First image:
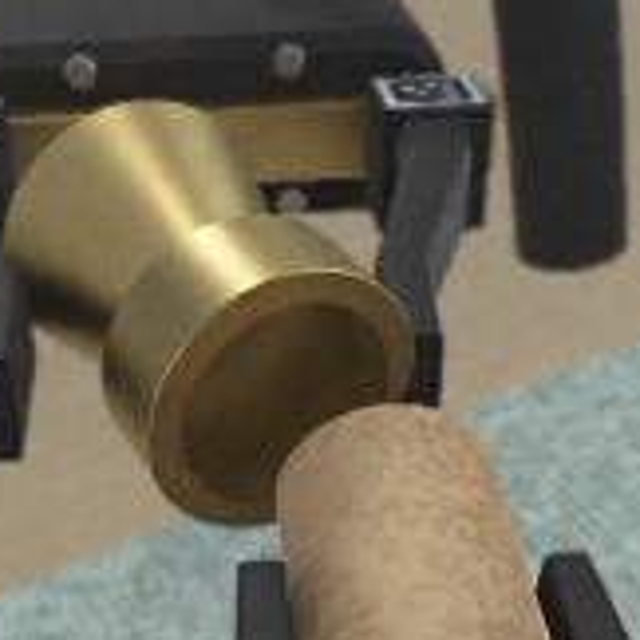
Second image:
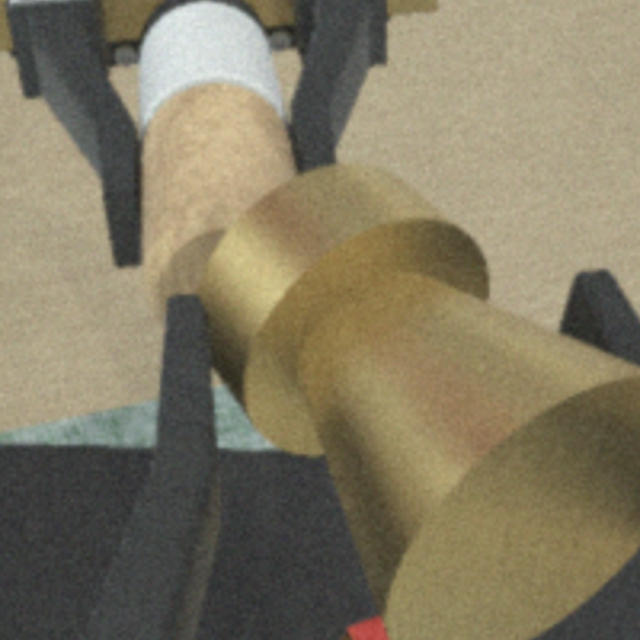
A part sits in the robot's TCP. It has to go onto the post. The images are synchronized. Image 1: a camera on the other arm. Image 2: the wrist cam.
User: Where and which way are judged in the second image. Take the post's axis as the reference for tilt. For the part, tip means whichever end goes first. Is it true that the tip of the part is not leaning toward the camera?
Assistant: No

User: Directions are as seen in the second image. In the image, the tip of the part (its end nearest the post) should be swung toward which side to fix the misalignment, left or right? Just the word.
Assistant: right

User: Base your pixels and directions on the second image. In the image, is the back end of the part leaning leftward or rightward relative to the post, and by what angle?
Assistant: Rightward, 21.8°

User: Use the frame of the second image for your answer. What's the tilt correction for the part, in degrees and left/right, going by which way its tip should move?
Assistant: 21.8° right

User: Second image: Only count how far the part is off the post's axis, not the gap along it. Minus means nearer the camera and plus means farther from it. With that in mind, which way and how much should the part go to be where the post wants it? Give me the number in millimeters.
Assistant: +3.9 mm

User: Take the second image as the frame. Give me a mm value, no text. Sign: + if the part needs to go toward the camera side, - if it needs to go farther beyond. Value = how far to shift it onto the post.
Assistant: -3.9

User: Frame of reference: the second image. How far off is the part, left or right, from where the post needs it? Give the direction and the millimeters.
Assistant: 10.1 mm right

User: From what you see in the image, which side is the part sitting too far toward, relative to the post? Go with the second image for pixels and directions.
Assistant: The right
